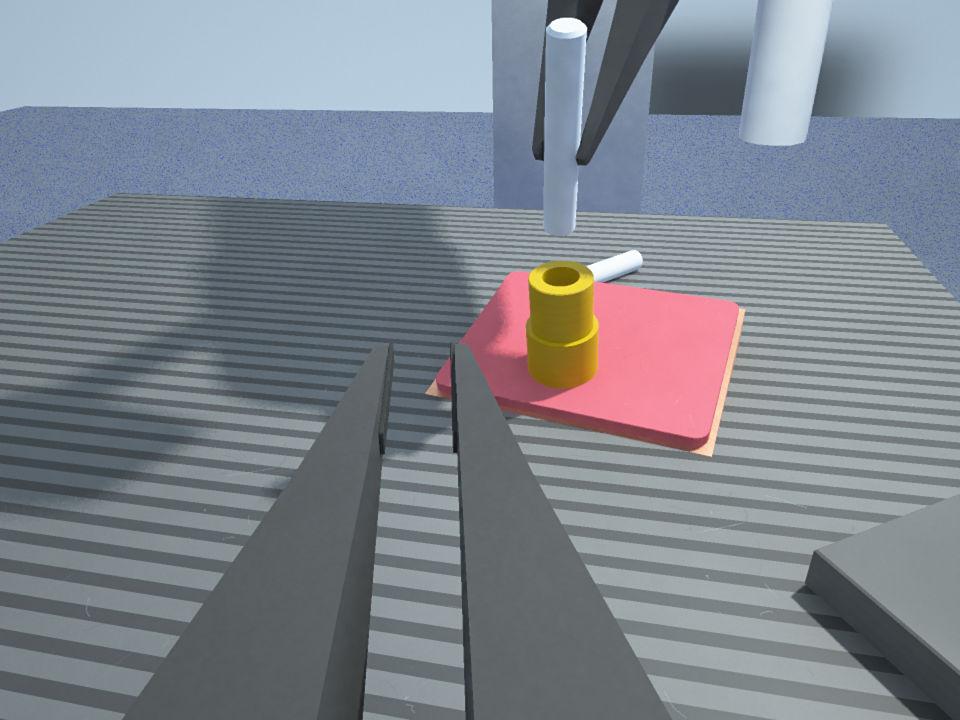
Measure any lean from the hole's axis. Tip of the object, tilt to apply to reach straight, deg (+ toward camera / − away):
11°

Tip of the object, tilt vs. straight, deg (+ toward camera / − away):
-11°

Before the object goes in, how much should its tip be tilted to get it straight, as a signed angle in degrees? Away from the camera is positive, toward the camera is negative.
-11°

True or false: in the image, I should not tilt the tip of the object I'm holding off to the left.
True

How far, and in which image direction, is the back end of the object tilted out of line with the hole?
3° to the right
